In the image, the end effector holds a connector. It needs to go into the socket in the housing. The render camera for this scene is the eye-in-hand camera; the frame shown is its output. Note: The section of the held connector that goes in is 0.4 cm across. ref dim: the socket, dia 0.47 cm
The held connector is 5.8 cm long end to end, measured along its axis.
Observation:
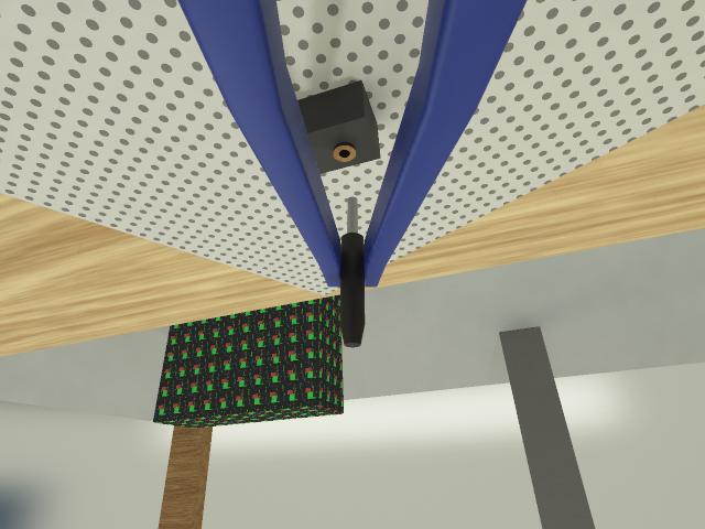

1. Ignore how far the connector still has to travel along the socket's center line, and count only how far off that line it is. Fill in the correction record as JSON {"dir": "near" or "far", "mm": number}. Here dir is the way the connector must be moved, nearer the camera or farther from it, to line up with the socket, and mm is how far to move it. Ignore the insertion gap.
{"dir": "far", "mm": 2}

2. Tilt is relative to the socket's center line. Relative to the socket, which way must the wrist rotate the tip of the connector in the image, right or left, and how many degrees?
Left, 2.4 degrees

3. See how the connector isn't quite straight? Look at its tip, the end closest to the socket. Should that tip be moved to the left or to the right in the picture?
Left
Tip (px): (352, 198)
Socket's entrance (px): (344, 153)
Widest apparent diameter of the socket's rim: 11 px
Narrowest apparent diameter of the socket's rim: 8 px
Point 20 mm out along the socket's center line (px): (346, 191)
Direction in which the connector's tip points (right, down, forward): [0.00, -0.89, 0.46]
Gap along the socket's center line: 25 mm
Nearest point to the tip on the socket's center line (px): (346, 202)
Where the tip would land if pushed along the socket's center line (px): (349, 149)
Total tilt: 2.5°
